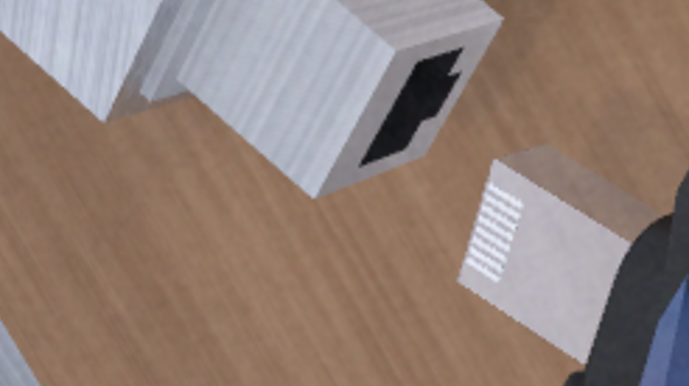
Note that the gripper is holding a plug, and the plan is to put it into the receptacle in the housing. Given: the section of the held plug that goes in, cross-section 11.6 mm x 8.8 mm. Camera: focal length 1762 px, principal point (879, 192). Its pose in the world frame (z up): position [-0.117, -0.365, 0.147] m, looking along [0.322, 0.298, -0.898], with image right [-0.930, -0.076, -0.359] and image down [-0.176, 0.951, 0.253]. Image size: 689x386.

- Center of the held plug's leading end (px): (500, 211)
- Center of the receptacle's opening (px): (411, 107)
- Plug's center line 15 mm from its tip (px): (642, 301)
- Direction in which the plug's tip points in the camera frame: [-0.82, -0.47, 0.33]
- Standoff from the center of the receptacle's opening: 12.9 mm
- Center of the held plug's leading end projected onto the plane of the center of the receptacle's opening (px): (385, 112)
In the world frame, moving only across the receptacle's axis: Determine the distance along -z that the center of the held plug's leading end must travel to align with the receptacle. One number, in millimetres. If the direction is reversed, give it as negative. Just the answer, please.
3.9
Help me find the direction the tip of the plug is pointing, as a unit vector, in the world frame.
[0.95, -0.29, -0.12]
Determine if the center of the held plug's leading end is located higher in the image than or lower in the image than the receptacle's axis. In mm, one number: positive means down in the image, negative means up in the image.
1.7
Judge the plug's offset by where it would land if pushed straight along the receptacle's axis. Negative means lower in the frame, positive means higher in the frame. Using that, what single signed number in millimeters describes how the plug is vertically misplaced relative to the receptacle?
-1.7 mm
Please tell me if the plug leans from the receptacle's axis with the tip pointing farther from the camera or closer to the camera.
Farther
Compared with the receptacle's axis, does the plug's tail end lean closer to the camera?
Yes
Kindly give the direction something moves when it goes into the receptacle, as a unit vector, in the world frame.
[0.86, -0.51, 0.00]
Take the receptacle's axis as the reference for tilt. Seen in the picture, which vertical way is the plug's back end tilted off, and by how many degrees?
Up, 8°
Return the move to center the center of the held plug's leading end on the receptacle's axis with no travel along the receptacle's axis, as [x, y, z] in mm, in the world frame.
[0.3, 0.4, -3.9]
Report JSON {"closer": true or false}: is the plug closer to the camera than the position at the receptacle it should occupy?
{"closer": true}
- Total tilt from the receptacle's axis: 15 degrees
